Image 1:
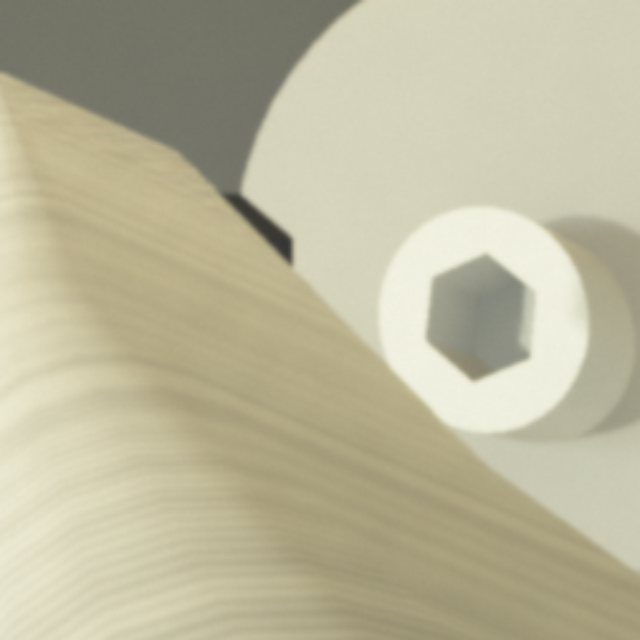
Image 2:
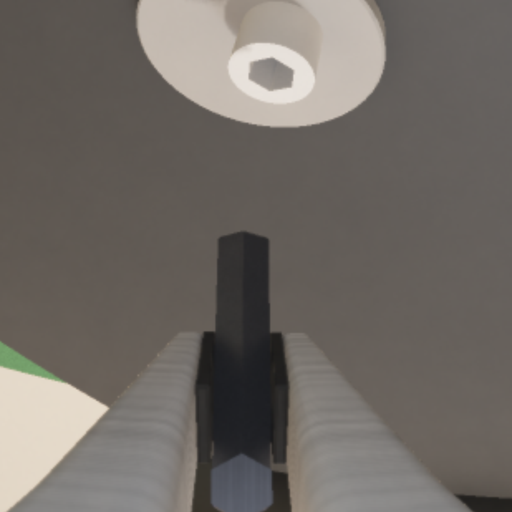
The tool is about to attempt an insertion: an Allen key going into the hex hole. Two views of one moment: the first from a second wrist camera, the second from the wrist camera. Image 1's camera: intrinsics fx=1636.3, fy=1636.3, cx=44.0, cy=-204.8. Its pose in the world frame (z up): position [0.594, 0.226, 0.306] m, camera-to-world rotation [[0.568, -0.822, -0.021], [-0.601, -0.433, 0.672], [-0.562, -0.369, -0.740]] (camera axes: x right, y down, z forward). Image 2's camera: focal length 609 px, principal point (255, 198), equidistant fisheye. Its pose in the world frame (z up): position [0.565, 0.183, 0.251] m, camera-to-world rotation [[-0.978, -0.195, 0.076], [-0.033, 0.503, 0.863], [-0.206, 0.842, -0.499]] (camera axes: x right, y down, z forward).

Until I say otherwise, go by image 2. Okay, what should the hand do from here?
Swing the Allen key's rear end 12° left and 2° farther from the camera, pivoting on its tip. Move the Allen key 3 mm left. Then slide it straight in.
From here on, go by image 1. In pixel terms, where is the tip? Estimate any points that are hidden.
(242, 269)
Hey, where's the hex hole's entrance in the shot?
(479, 316)
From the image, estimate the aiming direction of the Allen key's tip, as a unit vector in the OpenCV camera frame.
[0.65, 0.18, 0.73]
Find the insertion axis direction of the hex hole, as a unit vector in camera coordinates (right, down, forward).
[0.56, 0.37, 0.74]
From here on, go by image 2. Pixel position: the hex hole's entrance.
(271, 74)
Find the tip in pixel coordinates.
(243, 242)
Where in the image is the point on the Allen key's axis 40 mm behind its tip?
(241, 477)
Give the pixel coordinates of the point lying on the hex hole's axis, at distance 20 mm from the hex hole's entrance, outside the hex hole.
(250, 151)
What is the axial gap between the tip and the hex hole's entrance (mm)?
39 mm
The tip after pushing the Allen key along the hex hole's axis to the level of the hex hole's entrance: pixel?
(283, 78)
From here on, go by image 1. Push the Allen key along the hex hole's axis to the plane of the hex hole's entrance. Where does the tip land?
(457, 339)
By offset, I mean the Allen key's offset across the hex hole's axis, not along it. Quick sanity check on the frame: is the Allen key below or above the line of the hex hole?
Below
